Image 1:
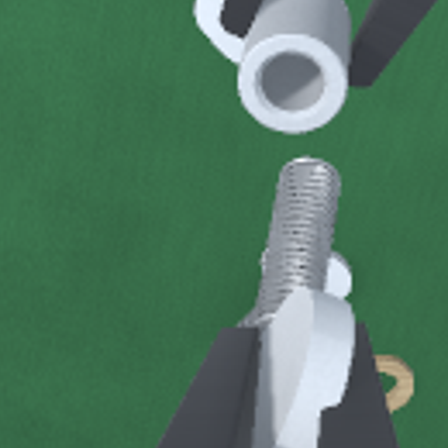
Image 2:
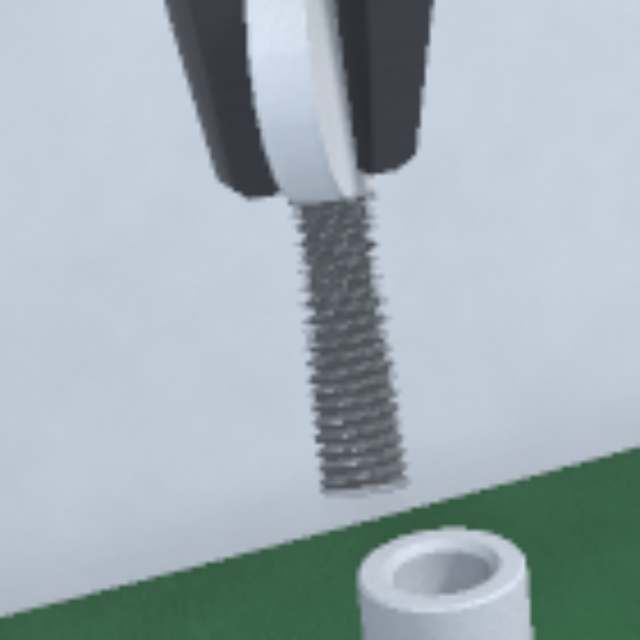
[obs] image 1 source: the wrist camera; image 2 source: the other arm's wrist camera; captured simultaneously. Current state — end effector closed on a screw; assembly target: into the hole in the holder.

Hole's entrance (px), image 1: [292, 85]
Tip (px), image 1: [310, 177]
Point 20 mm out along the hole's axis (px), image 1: [283, 145]
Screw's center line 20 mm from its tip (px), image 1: [295, 273]
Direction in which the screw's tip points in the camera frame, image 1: [0.07, -0.64, 0.76]
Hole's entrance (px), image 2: [440, 566]
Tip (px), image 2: [365, 489]
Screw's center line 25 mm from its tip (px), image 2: [338, 257]
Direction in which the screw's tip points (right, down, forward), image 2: [0.11, 0.99, 0.05]
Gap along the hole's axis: 0.0032 m
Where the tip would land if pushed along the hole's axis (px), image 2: [368, 515]
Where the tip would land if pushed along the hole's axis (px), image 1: [311, 167]

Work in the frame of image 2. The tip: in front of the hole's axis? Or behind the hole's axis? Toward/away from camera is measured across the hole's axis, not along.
Behind

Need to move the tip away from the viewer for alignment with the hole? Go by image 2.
No

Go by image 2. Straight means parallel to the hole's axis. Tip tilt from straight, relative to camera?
18° toward the camera.

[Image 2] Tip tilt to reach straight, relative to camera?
18° away from the camera.

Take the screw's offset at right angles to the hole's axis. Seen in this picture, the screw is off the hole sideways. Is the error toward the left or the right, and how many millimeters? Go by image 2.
Toward the left, 7.0 mm

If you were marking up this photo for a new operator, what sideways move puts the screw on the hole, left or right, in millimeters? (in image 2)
Right, 7.0 mm
